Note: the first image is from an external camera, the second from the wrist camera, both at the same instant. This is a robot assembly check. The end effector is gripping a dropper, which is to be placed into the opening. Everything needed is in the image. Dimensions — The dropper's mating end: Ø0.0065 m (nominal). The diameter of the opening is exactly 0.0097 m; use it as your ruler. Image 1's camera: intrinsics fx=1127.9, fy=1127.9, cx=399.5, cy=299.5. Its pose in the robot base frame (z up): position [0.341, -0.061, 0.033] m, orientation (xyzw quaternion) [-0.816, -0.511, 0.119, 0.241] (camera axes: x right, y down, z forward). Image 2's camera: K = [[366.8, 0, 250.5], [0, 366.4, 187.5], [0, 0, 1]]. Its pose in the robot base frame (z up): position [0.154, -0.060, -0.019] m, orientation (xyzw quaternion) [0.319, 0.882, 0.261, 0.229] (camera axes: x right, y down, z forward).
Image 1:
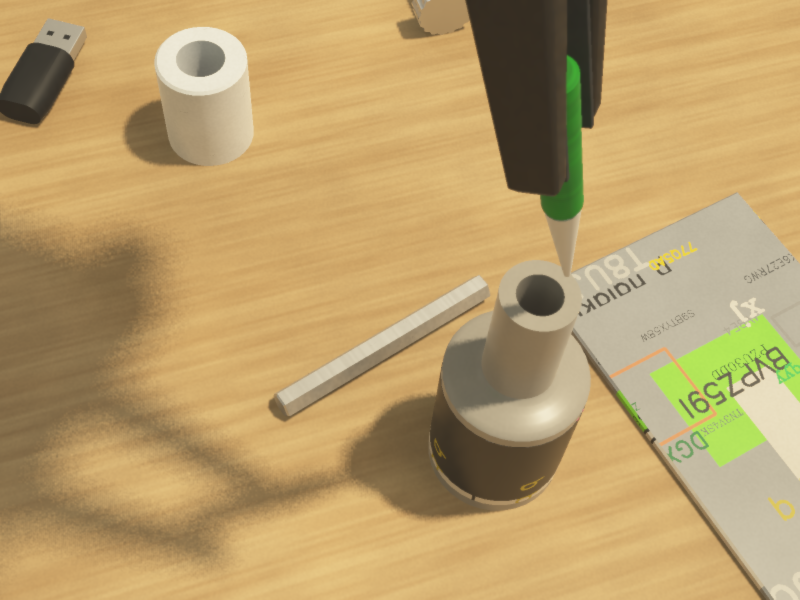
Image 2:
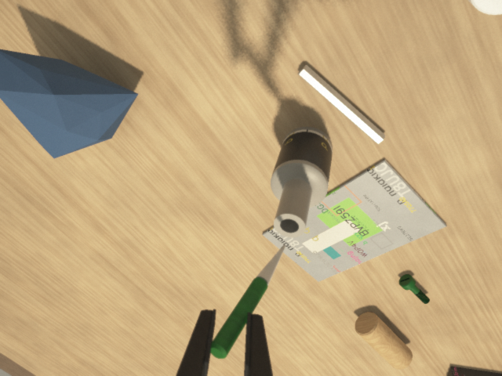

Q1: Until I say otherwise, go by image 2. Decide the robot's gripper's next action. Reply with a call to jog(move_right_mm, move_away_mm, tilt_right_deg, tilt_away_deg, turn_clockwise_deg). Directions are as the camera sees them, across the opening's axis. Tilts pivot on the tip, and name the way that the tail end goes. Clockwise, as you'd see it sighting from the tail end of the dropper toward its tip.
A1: jog(0.2, -3.7, 12, 8, 0)
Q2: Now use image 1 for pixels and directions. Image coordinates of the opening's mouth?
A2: (540, 295)
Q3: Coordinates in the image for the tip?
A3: (567, 273)
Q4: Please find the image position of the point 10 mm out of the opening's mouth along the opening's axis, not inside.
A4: (548, 267)
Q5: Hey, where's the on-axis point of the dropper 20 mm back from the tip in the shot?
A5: (563, 226)
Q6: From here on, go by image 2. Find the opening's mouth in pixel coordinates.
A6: (289, 226)
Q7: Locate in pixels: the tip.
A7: (284, 245)
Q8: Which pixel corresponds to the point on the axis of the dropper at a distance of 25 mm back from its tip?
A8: (264, 277)
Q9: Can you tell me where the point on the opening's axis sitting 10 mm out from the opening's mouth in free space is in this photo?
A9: (286, 240)
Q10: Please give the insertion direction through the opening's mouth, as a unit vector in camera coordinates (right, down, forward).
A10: [0.24, -0.61, 0.76]
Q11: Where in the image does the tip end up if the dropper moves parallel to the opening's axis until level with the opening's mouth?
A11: (287, 230)
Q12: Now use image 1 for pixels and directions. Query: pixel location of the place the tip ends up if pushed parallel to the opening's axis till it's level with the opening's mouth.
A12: (557, 302)
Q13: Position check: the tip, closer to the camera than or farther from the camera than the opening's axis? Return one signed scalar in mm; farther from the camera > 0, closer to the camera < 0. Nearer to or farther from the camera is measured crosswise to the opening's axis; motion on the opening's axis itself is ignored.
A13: -1
